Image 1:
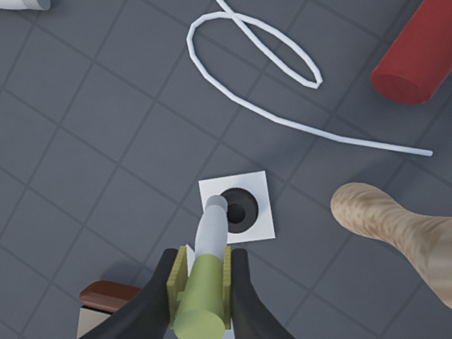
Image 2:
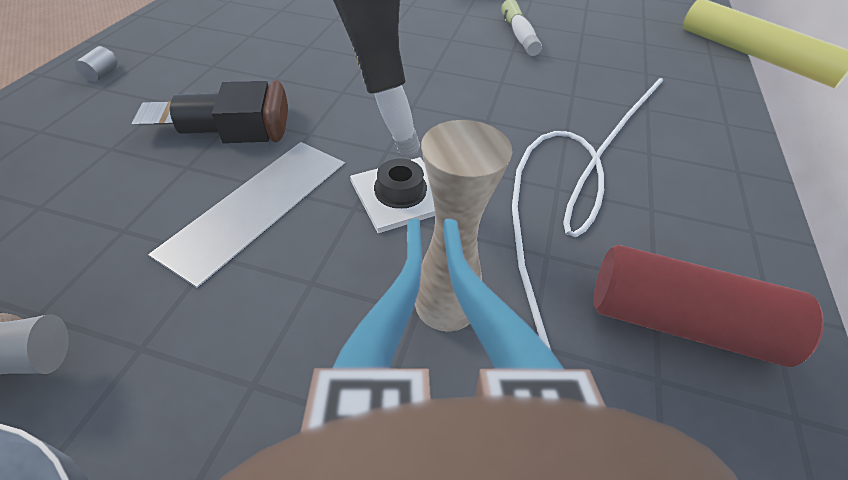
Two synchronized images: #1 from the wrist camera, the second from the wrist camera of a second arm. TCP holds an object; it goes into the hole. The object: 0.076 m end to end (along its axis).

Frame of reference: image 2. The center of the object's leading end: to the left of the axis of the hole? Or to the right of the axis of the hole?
right
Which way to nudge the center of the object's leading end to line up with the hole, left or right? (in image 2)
left
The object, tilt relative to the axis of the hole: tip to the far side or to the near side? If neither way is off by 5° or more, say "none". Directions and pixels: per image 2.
far side
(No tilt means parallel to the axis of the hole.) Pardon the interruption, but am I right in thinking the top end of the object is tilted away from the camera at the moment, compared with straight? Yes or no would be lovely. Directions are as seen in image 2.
No
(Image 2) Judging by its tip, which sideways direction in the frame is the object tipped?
Right
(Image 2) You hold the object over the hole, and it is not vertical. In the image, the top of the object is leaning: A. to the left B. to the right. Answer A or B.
A
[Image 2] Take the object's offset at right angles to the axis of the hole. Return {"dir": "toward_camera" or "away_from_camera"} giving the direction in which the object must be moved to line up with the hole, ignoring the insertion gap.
{"dir": "toward_camera"}
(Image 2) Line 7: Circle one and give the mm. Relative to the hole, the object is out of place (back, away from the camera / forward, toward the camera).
Back, away from the camera, 11.5 mm
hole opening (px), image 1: (235, 213)
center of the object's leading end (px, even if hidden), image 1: (216, 203)
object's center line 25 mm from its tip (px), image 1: (213, 228)
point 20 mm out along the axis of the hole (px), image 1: (232, 222)
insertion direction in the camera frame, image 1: [0.11, -0.06, 0.99]
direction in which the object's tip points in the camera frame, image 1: [0.03, -0.34, 0.94]
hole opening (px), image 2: (400, 173)
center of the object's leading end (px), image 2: (409, 148)
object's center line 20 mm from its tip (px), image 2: (399, 120)
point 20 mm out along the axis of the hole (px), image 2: (400, 142)
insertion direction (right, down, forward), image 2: [-0.03, 0.65, 0.75]
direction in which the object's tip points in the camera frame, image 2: [0.22, 0.52, 0.83]
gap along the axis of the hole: 8.0 mm
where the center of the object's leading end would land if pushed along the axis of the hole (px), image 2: (409, 159)
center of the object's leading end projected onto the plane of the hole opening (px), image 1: (218, 201)
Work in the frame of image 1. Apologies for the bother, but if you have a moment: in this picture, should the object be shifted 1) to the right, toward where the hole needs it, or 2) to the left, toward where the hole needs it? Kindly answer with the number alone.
1
